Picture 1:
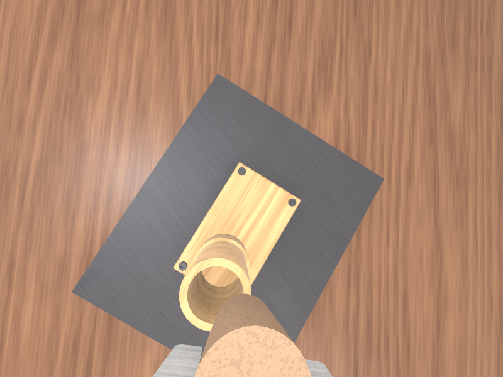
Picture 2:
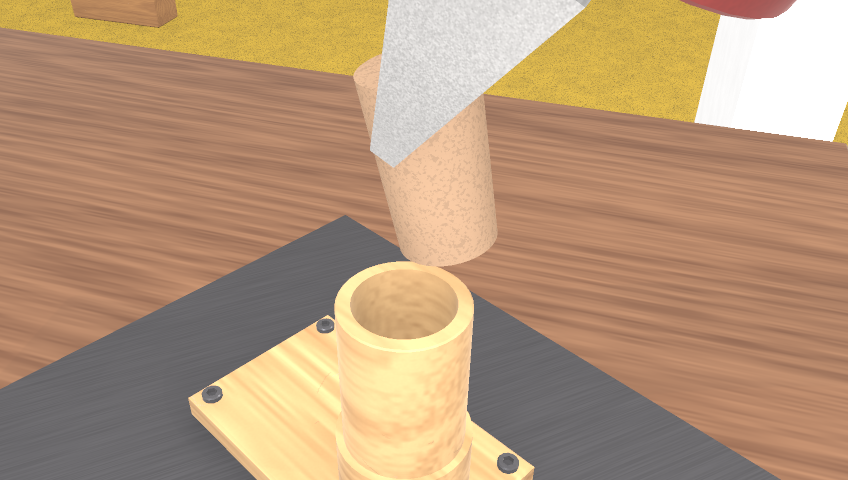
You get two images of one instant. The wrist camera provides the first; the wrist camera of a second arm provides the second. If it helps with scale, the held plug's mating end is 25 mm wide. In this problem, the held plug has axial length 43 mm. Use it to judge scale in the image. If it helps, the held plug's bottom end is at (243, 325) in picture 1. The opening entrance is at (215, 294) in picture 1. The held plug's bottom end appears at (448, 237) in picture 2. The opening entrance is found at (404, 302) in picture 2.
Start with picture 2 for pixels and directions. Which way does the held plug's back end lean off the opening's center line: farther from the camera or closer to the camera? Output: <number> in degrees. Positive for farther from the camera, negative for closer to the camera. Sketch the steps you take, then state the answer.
If it were straight, the held plug would be seen about 55° from end-on
It's seen about 58° from end-on
Its back end leans 58 - 55 = 3° farther from the camera, so its leading end points closer to the camera
Final answer: +3
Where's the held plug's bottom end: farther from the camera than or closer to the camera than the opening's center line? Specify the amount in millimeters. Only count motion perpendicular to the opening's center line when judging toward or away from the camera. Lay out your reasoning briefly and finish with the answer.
Picture 2: leading end at (448, 237), opening at (404, 302)
Picture 1: leading end at (243, 325), opening at (215, 294)
Let g be the gap along the axis, d the offset away from picture 2's camera, and s the offset to the right in picture 2
s ≈ 10.0 mm
In picture 2 it looks 15.2 mm out along the axis: 0.76 g + 0.64 d - 0.02 s = 15.2
In picture 1 it looks 13.3 mm across the axis (right is positive): 0.92 d + 0.39 s = 13.3
Solving: g = 11.7 mm, d = 10.2 mm
Final answer: 10.2 mm farther
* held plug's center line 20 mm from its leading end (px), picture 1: (246, 347)
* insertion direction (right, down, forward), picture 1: [-0.08, 0.06, 1.00]
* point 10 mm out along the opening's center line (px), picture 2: (404, 268)
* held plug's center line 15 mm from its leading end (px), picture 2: (438, 182)
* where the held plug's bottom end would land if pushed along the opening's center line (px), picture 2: (446, 276)
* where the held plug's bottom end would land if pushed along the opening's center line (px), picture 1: (242, 311)
